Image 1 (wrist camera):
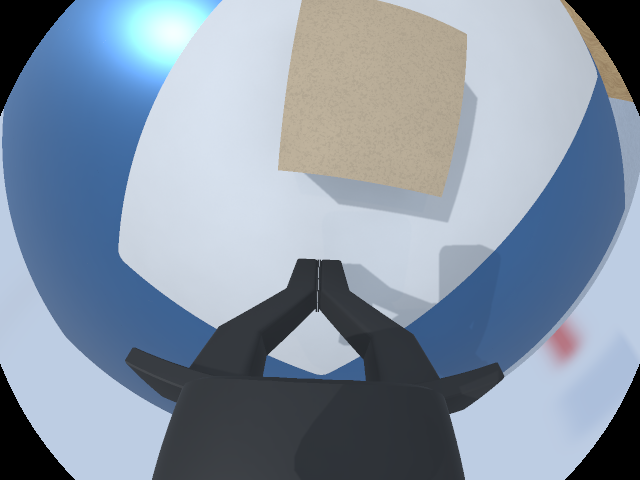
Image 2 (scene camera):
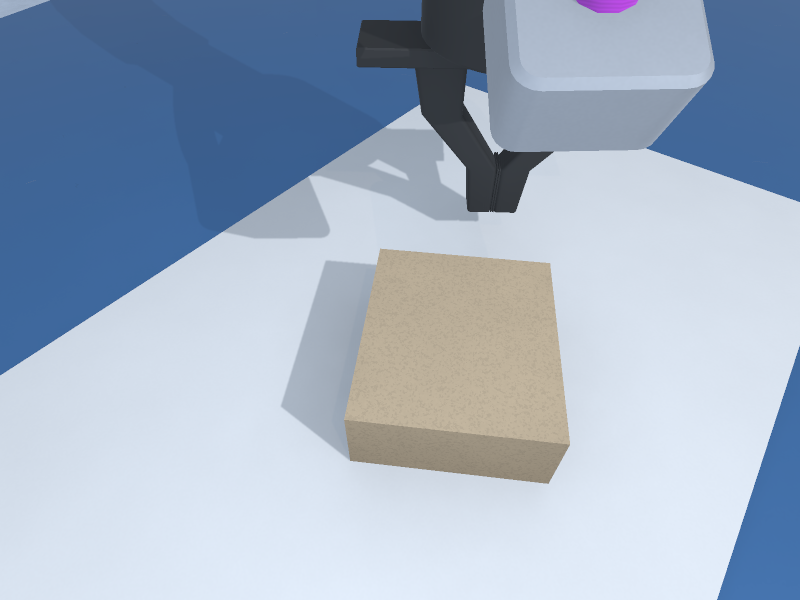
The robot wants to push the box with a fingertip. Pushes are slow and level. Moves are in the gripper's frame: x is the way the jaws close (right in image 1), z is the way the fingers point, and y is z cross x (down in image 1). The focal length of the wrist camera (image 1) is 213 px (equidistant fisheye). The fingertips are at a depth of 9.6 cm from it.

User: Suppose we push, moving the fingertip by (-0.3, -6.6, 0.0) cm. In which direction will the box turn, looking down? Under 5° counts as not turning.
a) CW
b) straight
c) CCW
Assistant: a

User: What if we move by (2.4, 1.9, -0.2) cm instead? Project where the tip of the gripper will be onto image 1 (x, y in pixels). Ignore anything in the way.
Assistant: (365, 304)

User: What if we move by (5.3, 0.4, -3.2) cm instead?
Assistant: (449, 325)

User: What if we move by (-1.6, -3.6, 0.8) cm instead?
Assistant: (283, 186)

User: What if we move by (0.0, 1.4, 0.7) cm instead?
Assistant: (318, 284)

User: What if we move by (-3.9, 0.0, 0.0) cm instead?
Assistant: (237, 265)
